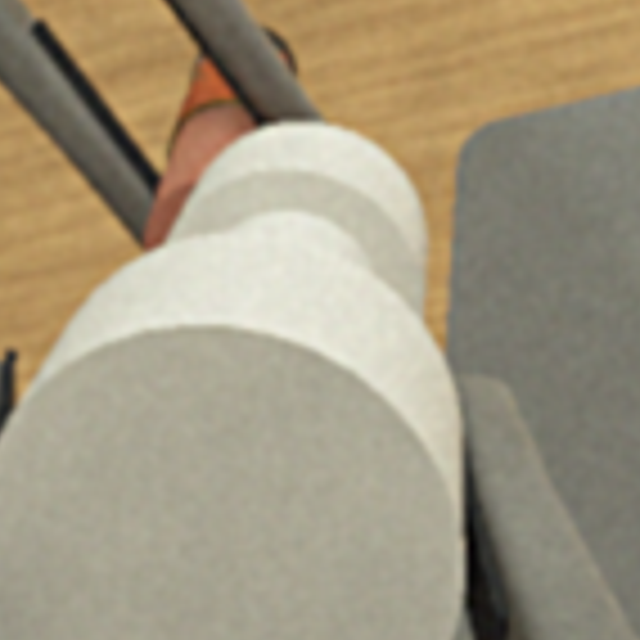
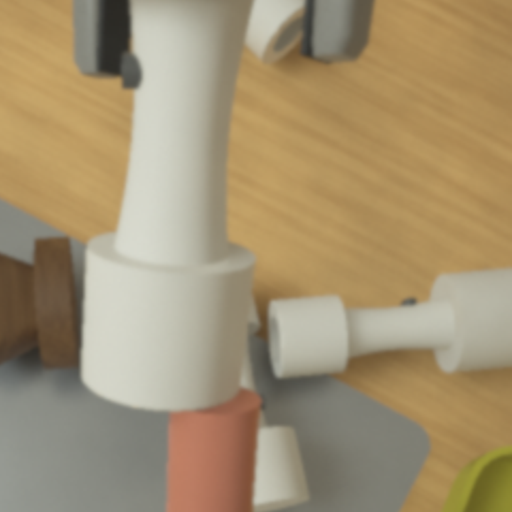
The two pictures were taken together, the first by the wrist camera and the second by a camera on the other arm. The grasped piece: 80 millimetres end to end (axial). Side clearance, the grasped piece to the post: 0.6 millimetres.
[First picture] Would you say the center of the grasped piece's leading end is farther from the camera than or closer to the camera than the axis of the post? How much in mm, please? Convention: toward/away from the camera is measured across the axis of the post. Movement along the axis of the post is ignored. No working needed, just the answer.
closer, 2.0 mm
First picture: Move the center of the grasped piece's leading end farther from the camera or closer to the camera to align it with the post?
farther
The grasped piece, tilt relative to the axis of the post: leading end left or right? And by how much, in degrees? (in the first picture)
right, 4°
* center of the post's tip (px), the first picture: [210, 245]
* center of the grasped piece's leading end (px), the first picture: [304, 241]
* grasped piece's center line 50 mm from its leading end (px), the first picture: [257, 404]
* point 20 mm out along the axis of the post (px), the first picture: [199, 300]
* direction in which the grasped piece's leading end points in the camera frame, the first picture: [0.16, -0.18, 0.97]
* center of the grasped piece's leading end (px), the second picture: [161, 379]
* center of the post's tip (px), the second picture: [215, 397]
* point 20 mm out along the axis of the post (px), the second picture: [221, 271]
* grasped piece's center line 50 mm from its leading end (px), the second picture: [188, 46]
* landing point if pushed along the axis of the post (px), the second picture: [160, 385]
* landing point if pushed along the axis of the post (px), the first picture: [304, 238]
